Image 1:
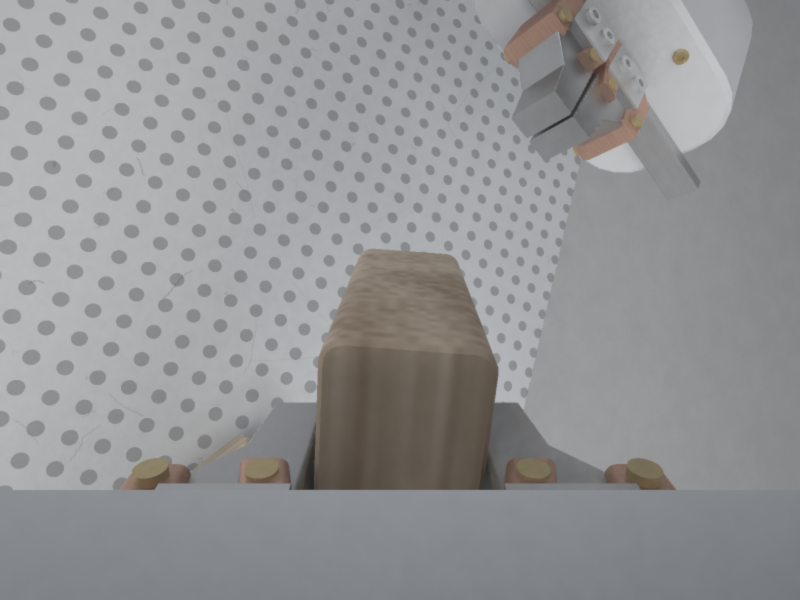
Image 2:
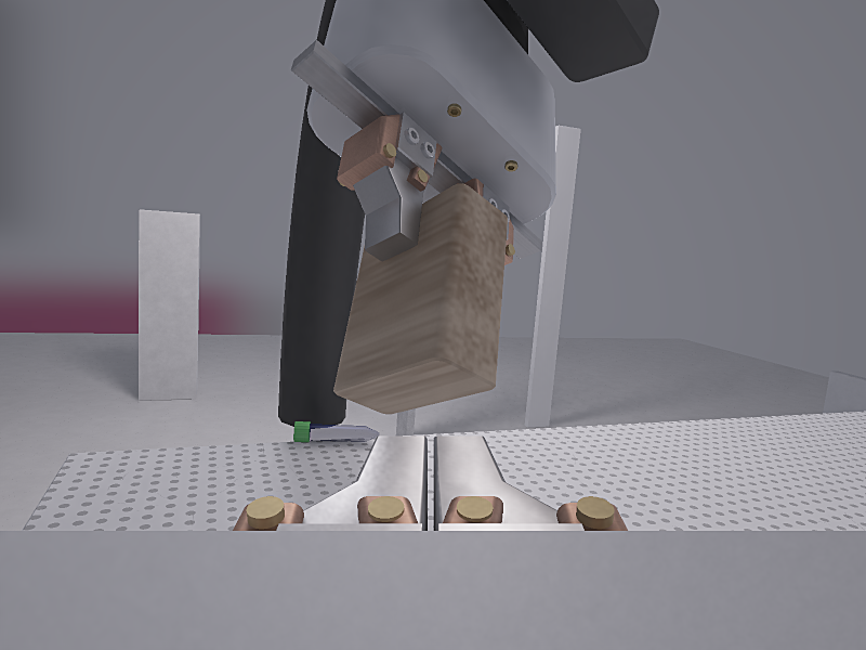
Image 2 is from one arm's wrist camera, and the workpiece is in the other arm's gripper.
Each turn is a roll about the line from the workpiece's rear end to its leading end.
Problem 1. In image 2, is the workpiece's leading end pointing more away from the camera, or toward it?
toward
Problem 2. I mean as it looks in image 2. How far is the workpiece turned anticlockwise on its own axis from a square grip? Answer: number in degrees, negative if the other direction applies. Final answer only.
4
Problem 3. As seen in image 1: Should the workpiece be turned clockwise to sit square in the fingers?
no
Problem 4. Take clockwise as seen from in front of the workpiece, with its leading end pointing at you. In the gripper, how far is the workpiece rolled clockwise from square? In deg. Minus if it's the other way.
-4
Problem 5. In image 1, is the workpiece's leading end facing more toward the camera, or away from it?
away
